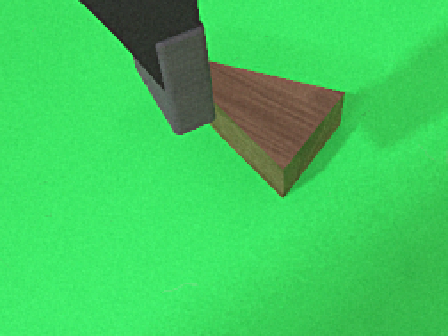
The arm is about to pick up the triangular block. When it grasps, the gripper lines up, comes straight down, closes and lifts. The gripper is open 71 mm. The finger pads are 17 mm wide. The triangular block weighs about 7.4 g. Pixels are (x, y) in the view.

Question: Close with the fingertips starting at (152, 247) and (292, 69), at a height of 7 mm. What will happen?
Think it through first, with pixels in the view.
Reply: Way in: clear.
The fingers overlap it by 8 mm from their tips.
Width at the pads: 26 mm
Once gripped, the pads press on it about 15° from head-on.
Weight: about 7.4 g
Center of mass: (261, 117), 2 mm horizontally from the middle of where it's gripped
The pads can hold that.
Answer: It's held firmly, and lifts cleanly.
